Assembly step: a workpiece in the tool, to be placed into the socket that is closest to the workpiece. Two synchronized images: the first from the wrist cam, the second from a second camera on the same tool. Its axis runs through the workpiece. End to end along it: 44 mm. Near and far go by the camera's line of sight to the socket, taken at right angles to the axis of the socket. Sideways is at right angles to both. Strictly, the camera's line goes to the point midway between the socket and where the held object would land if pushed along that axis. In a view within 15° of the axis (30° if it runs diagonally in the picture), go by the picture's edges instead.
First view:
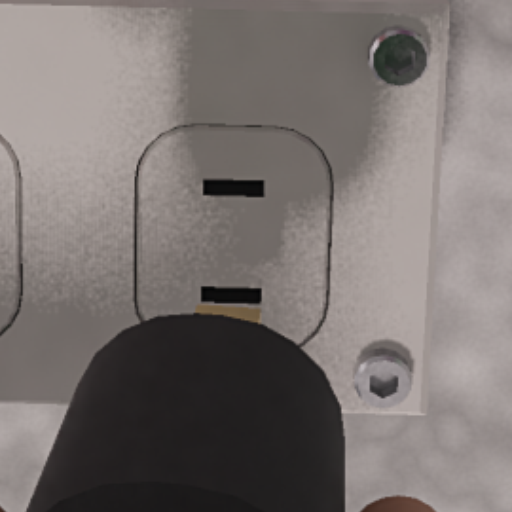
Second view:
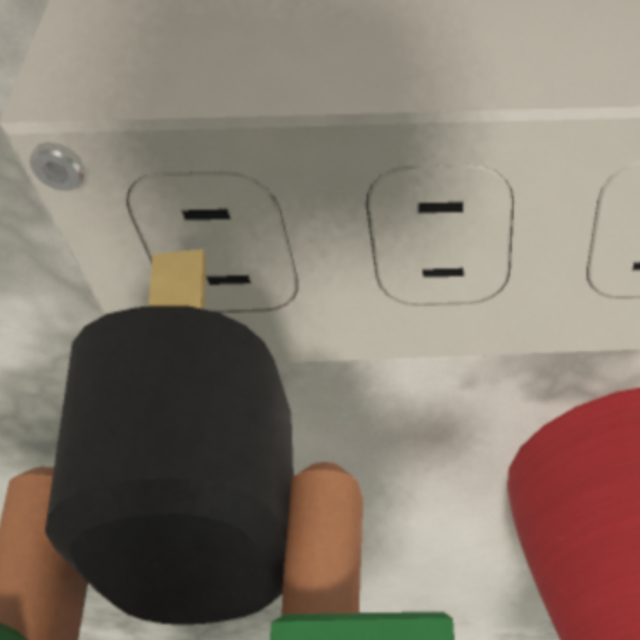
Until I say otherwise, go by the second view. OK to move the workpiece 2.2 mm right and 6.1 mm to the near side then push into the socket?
Not yet. That move goes the wrong way. Swing the workpiece's back end 5.0° left, pivoting on its leading end. Move the workpiece 2.2 mm right and 6.1 mm to the far side. Then slide it straight in.

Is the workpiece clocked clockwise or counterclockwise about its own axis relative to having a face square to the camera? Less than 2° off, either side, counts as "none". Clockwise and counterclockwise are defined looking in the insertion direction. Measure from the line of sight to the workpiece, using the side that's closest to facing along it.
Counterclockwise

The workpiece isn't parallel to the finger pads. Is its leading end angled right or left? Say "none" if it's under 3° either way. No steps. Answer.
Left

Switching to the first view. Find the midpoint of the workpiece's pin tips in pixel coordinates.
(227, 370)

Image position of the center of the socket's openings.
(232, 242)

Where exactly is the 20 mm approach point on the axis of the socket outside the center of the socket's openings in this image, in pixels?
(231, 333)

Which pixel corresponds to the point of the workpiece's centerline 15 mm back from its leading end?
(210, 461)

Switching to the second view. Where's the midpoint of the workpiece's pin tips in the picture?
(194, 290)

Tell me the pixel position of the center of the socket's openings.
(217, 248)

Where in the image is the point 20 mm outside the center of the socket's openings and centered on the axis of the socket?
(202, 347)

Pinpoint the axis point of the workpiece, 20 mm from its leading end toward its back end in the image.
(189, 405)

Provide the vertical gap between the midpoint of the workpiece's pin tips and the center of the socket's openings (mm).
15.5

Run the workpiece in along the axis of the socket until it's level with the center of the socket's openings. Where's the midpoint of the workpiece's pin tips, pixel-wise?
(207, 213)

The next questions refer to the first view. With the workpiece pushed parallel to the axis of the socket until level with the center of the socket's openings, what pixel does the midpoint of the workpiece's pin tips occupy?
(228, 296)
